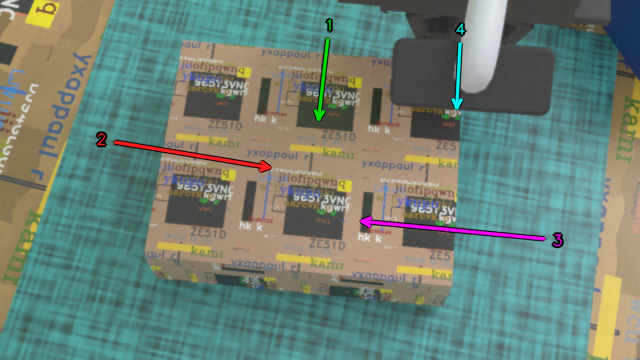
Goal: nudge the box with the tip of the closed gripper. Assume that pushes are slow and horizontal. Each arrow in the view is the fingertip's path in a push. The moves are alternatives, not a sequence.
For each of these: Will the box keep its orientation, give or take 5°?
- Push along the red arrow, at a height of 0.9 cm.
Yes
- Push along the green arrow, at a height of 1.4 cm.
Yes
